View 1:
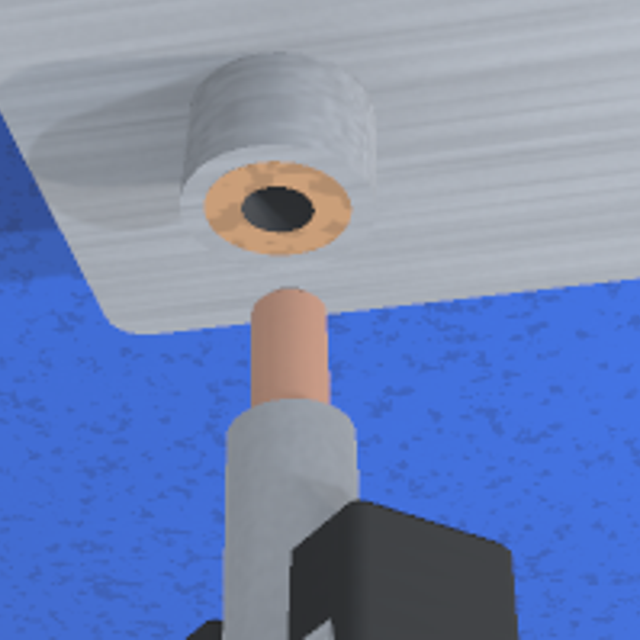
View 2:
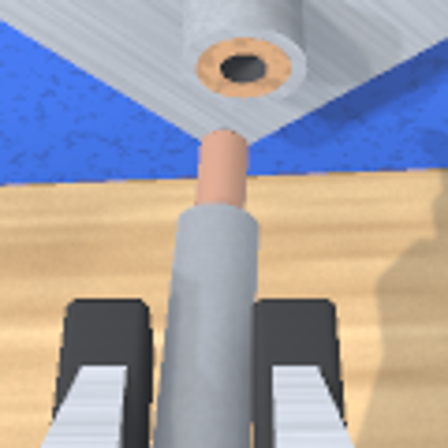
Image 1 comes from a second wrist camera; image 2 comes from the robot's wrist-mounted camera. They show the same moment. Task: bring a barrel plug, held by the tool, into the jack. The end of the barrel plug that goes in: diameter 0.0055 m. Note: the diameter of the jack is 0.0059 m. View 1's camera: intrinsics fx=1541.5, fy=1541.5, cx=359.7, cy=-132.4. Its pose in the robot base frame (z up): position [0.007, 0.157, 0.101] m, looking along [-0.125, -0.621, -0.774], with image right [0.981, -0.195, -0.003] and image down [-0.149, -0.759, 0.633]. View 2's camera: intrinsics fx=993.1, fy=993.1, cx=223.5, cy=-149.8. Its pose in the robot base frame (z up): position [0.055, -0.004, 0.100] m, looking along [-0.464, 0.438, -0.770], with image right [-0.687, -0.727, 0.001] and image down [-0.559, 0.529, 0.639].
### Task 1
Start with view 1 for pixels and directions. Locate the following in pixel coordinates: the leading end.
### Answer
[288, 304]

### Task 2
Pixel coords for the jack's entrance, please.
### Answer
[277, 209]

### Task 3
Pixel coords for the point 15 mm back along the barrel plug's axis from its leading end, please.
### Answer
[292, 491]

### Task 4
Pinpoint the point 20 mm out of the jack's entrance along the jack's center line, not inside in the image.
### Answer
[265, 440]

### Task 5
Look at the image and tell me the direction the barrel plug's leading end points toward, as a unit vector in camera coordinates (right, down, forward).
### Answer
[-0.05, -0.60, 0.80]

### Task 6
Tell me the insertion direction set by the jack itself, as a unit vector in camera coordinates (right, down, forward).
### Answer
[0.00, -0.63, 0.77]

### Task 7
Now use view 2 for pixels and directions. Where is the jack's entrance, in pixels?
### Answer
[243, 68]

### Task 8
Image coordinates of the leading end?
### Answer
[225, 139]

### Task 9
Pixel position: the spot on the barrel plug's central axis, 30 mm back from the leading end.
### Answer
[203, 415]

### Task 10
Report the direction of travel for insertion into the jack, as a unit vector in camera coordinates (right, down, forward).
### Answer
[0.00, -0.64, 0.77]

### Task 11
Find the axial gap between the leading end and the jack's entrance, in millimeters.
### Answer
10 mm

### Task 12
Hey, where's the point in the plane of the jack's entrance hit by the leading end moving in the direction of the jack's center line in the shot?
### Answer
[225, 68]

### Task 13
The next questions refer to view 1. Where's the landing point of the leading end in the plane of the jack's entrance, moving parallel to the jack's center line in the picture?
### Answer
[293, 194]

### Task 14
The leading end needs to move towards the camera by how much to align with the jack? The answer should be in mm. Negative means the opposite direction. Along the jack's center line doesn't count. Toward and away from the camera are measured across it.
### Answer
-2

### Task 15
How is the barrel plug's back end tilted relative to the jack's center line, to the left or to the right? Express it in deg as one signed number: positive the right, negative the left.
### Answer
3

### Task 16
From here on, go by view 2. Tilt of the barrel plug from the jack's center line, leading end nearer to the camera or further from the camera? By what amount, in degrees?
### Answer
Further, 1°
